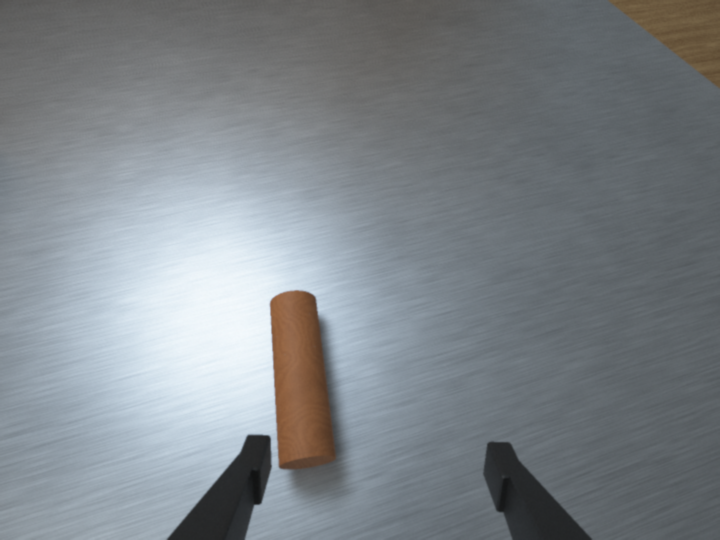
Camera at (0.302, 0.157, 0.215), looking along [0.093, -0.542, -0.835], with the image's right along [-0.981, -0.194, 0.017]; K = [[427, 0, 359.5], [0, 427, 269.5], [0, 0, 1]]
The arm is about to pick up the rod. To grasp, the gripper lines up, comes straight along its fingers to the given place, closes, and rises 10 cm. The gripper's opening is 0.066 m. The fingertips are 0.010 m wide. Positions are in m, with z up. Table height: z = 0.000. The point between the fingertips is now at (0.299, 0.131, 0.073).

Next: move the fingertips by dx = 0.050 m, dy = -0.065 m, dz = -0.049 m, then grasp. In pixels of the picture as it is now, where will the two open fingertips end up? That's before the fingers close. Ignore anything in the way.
(230, 312) and (362, 316)

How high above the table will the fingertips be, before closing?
0.024 m

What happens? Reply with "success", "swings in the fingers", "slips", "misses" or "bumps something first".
slips
